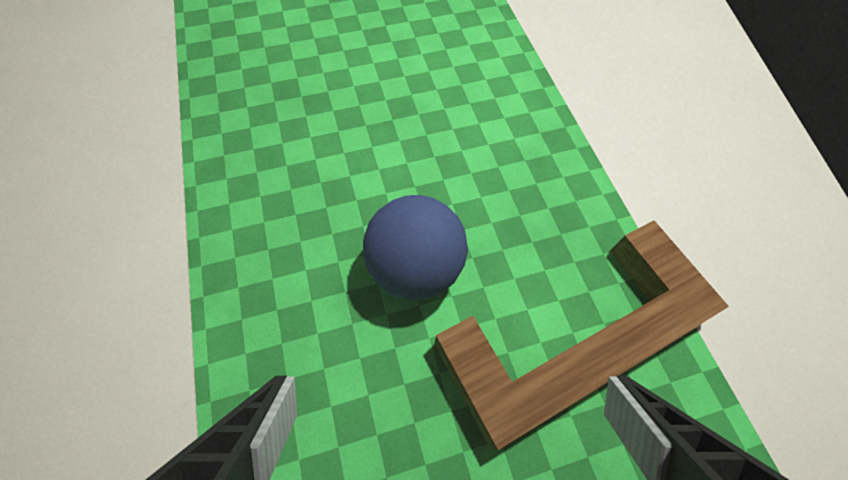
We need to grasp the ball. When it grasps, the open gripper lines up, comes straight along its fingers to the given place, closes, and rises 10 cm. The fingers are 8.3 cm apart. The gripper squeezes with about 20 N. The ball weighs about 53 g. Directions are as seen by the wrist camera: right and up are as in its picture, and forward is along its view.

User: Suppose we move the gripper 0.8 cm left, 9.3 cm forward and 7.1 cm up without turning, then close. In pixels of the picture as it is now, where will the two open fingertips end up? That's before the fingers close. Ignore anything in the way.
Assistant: (338, 179) and (507, 180)

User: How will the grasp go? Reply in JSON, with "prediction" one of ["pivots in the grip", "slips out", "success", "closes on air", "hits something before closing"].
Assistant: {"prediction": "closes on air"}

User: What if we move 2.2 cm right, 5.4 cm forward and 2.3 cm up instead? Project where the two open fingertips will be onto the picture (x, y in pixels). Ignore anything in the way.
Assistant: (394, 287) and (603, 288)

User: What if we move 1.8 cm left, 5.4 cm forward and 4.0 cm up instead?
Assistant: (293, 244) and (503, 245)

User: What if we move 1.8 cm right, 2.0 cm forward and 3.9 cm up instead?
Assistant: (374, 247) and (636, 249)

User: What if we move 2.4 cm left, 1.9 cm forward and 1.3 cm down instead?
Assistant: (238, 412) and (503, 412)

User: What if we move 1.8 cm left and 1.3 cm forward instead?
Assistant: (249, 379) and (527, 379)

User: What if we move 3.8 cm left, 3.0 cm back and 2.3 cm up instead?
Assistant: (55, 335) and (482, 336)

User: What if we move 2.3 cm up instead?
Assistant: (296, 309) and (605, 310)
